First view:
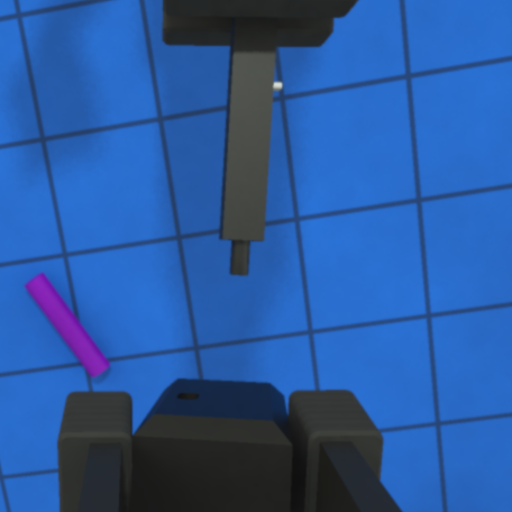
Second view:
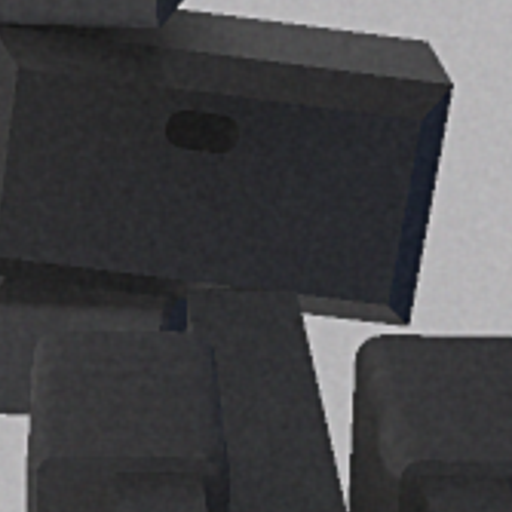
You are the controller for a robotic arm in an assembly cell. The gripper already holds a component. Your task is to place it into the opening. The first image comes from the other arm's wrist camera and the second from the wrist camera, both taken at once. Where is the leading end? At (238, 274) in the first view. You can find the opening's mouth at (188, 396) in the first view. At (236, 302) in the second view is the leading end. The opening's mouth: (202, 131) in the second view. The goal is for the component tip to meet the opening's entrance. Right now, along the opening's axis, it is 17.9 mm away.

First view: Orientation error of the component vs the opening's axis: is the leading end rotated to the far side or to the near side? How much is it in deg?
0 degrees

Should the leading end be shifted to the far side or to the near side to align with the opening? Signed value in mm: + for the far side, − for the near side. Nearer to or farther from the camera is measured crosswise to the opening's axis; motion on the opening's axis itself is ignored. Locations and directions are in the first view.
-2.1

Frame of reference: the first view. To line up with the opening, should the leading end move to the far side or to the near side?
near side

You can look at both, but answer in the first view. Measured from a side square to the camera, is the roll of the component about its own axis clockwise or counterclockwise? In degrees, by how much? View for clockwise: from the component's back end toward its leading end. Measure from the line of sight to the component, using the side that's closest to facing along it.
counterclockwise, 5 degrees
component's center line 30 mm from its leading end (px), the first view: (251, 66)
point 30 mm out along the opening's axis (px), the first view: (194, 189)
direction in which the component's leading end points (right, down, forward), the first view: [-0.05, 1.00, 0.07]
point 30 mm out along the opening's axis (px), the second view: (225, 267)
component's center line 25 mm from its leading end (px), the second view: (261, 465)
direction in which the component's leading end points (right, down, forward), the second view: [-0.01, -0.29, 0.96]
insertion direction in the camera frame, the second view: [-0.01, -0.27, 0.96]
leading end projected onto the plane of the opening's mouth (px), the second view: (221, 219)
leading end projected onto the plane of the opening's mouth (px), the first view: (234, 395)
